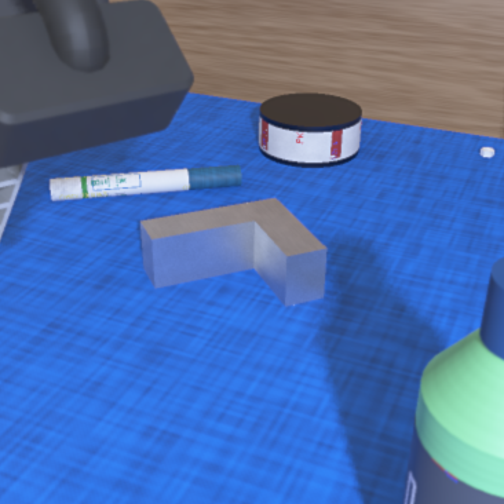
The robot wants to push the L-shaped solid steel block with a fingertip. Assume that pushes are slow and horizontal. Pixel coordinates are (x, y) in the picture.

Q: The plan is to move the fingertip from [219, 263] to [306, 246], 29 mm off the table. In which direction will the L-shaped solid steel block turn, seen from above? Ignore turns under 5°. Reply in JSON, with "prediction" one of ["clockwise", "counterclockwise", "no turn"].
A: {"prediction": "counterclockwise"}

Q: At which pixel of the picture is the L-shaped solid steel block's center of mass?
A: [241, 247]
